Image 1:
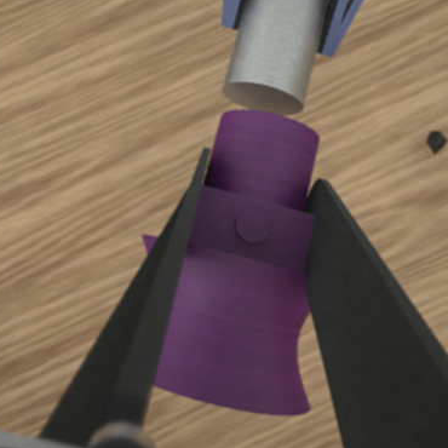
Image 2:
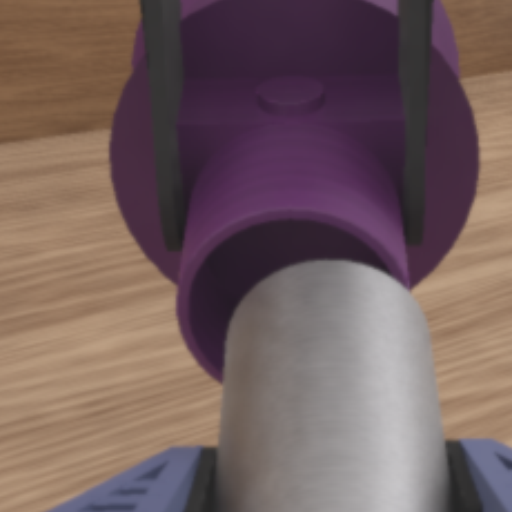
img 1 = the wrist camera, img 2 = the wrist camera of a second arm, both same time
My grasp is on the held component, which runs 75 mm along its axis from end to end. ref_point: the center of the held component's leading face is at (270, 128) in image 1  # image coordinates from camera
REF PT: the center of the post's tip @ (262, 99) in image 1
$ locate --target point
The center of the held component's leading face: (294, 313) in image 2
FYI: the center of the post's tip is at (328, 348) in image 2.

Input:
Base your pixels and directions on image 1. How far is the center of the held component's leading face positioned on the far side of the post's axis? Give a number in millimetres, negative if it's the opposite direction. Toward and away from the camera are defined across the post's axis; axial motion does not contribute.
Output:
0.3
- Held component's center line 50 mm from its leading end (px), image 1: (230, 290)
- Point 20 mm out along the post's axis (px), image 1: (247, 160)
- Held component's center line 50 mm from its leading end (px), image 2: (295, 145)
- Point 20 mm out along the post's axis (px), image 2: (326, 267)
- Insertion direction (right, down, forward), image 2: [0.03, 0.63, -0.78]
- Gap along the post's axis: 8.3 mm
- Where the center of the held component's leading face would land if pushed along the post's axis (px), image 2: (293, 348)
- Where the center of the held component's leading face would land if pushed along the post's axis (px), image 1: (276, 103)
